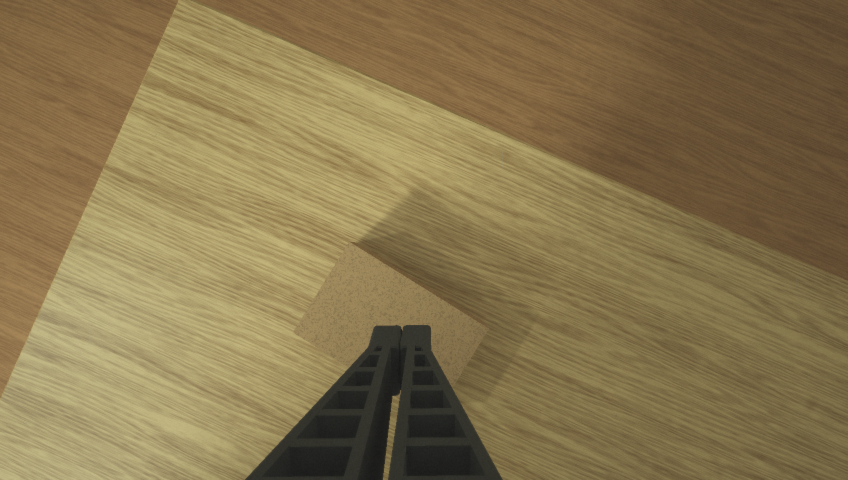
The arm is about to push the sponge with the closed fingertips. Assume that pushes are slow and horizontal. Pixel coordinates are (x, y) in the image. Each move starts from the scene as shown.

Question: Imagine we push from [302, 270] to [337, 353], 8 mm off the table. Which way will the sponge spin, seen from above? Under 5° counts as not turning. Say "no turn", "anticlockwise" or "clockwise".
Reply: anticlockwise

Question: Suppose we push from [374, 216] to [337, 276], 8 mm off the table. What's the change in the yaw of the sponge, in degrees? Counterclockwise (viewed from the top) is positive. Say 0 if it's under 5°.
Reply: 28

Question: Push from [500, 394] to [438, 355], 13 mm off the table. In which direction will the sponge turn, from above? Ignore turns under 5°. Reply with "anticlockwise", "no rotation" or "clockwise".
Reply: no rotation

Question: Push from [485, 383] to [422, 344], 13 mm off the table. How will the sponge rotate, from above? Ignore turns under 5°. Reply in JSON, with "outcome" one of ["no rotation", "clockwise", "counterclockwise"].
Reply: {"outcome": "no rotation"}

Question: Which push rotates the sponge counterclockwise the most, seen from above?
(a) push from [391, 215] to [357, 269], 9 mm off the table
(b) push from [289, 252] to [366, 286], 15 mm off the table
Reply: (a)

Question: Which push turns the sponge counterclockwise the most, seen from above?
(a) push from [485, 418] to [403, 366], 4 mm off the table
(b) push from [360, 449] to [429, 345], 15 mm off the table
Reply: (b)
